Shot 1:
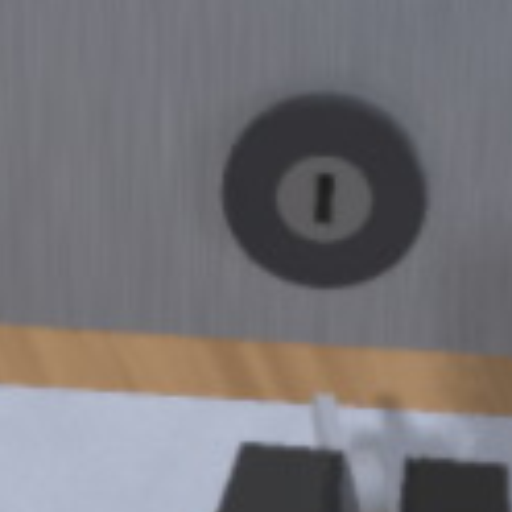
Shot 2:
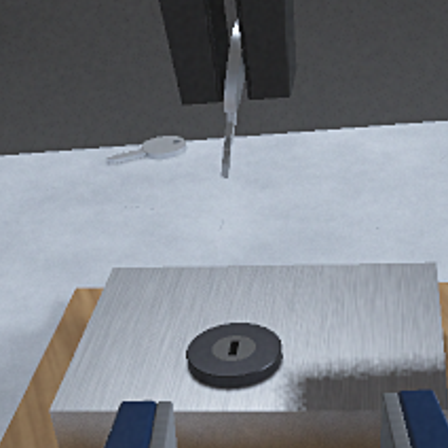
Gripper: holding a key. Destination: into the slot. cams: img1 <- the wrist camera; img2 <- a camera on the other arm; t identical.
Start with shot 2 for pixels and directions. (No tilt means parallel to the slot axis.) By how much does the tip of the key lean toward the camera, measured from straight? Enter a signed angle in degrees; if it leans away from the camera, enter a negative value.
-2°
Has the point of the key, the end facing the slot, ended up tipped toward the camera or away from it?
Away from it
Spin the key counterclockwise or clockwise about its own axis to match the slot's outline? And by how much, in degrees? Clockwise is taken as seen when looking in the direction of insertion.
0°
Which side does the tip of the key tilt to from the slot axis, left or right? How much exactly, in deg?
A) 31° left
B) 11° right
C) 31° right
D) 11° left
D
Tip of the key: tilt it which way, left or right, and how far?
11° to the right
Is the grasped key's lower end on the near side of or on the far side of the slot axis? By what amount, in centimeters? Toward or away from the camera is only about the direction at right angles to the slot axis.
0.00 cm
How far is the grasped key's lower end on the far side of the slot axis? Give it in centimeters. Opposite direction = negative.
0.00
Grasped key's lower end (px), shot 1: (319, 406)
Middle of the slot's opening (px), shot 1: (324, 198)
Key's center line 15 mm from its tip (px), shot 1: (339, 483)
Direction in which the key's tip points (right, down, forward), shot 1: [-0.17, -0.36, 0.92]
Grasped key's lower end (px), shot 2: (224, 176)
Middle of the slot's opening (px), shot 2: (233, 348)
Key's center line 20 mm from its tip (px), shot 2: (232, 103)
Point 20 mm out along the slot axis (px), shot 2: (227, 289)
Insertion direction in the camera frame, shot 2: [0.06, 0.82, 0.56]
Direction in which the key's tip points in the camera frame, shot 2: [-0.14, 0.81, 0.57]
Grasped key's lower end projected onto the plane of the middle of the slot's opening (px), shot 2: (243, 347)
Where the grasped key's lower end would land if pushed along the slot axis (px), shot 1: (344, 196)
